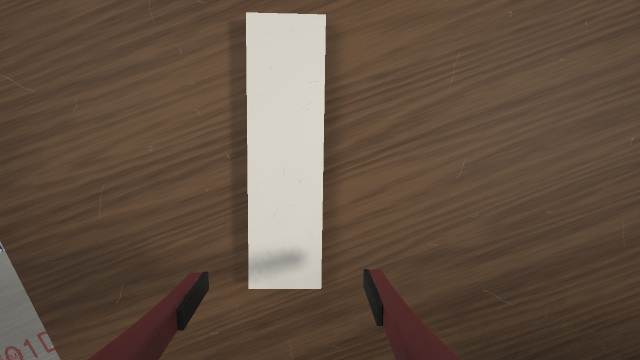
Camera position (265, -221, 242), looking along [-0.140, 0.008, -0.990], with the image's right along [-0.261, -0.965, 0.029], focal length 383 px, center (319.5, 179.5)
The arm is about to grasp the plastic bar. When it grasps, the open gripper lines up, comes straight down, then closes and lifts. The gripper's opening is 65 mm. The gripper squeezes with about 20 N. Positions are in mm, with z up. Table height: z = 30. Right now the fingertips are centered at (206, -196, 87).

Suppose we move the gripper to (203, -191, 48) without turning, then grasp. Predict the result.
The fingers miss it, and close on air.
